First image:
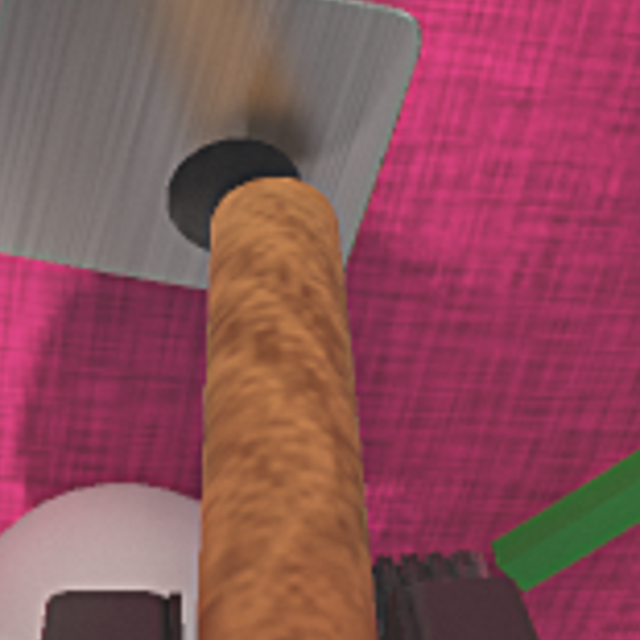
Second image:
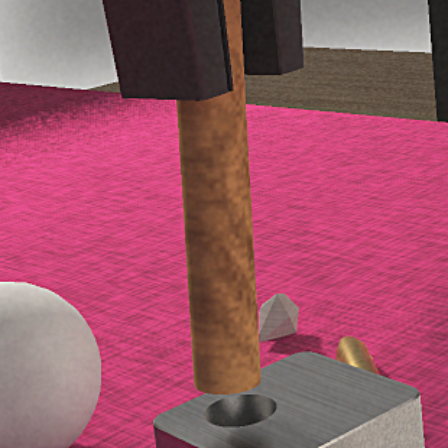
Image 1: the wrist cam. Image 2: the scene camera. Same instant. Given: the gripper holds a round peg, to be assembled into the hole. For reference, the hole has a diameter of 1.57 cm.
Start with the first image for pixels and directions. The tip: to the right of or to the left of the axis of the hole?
right
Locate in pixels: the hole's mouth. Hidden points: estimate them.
[235, 197]
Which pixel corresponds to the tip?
[274, 231]
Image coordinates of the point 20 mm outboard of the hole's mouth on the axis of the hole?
[250, 300]
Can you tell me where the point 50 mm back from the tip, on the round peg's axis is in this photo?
[284, 564]
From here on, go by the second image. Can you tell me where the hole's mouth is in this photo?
[240, 410]
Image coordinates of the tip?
[227, 382]
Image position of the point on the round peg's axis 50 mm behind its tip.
[213, 147]
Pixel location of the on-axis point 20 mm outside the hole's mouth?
[230, 322]
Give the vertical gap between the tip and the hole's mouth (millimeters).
8.0 mm
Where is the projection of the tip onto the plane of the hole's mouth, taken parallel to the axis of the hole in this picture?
[231, 417]
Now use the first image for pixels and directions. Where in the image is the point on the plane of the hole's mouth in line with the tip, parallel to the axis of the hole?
[267, 193]
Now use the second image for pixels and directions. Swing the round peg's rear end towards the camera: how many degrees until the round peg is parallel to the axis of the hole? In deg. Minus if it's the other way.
+4
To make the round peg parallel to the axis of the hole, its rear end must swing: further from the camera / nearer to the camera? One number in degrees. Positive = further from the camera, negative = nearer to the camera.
-4
